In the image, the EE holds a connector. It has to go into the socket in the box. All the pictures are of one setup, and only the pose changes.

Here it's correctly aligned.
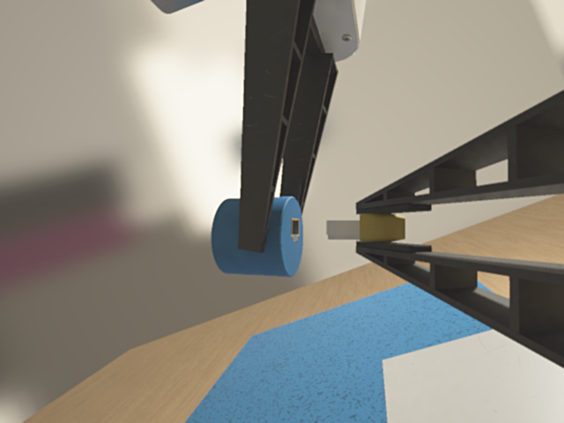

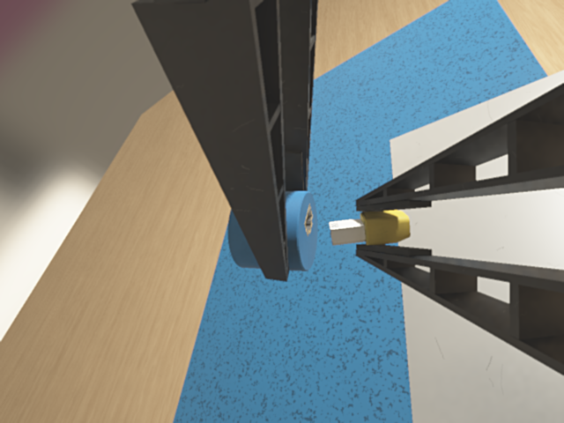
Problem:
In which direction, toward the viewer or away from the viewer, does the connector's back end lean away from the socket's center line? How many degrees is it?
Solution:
Away, 11 degrees
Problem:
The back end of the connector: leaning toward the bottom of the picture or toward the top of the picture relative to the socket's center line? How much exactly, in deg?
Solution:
Up, 8 degrees
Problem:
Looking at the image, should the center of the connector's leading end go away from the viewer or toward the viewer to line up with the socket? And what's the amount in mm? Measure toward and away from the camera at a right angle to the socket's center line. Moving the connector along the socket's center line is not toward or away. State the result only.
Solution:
Away, 1.1 mm
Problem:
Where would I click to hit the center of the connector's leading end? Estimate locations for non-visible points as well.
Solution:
(330, 232)
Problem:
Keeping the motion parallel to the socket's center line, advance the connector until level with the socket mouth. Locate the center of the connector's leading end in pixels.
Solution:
(307, 232)

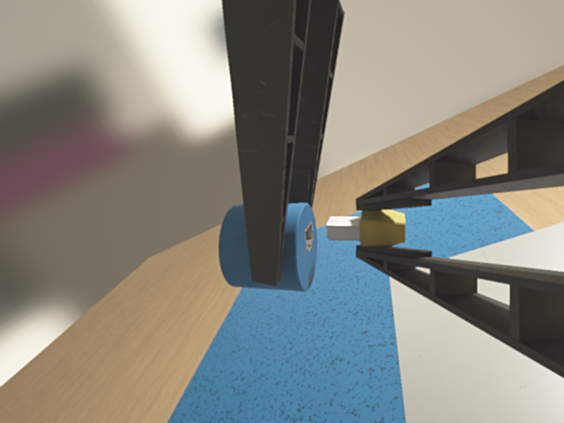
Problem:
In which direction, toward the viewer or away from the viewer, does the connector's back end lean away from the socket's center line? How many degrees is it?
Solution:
0 degrees
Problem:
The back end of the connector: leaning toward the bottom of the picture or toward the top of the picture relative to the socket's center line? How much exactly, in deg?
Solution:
0 degrees
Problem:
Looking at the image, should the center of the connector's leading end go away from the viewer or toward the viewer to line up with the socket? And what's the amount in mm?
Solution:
Toward, 12.3 mm
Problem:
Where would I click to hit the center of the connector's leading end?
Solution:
(328, 227)
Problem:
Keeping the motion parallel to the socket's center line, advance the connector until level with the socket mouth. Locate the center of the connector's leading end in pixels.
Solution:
(315, 227)

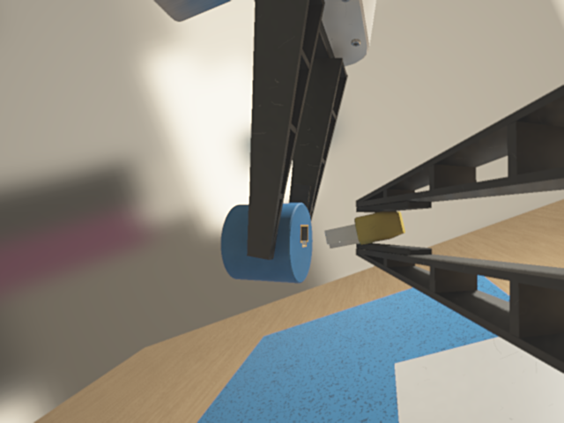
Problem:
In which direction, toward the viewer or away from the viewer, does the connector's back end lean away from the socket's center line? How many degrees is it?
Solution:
Toward, 4 degrees
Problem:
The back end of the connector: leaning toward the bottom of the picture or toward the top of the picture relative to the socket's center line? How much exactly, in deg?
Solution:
Up, 12 degrees
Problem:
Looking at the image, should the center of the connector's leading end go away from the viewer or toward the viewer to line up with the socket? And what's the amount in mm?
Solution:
Toward, 0.5 mm
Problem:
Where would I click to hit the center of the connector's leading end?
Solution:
(328, 237)
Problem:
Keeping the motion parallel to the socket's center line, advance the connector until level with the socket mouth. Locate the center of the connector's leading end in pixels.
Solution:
(304, 236)

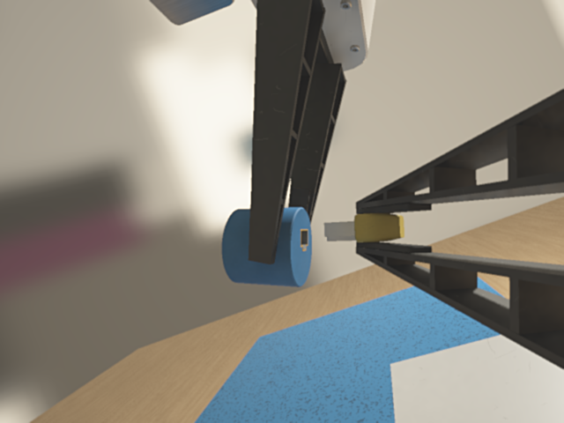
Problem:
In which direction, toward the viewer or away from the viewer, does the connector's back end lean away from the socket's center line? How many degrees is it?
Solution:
Toward, 8 degrees
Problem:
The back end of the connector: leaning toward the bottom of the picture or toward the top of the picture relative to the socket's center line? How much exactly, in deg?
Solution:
Up, 3 degrees
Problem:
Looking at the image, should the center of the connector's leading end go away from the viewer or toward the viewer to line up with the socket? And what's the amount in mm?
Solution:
Away, 0.4 mm
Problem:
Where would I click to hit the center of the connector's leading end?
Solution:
(328, 229)
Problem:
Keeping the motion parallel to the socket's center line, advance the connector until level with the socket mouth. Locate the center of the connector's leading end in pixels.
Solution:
(304, 229)

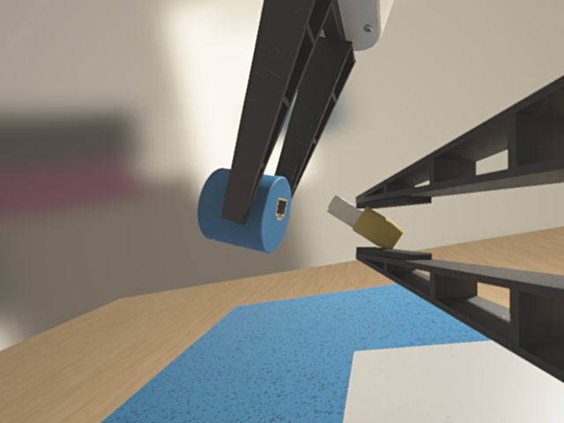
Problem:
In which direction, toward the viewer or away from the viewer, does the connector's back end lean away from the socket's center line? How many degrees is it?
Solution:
Toward, 2 degrees
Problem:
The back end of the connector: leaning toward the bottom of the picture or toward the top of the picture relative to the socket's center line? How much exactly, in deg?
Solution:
Down, 21 degrees
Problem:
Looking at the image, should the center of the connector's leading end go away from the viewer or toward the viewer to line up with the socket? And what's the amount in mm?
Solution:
Away, 1.1 mm
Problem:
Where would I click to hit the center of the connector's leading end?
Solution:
(333, 202)
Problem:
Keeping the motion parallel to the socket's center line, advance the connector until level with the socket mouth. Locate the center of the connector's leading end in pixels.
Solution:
(283, 193)
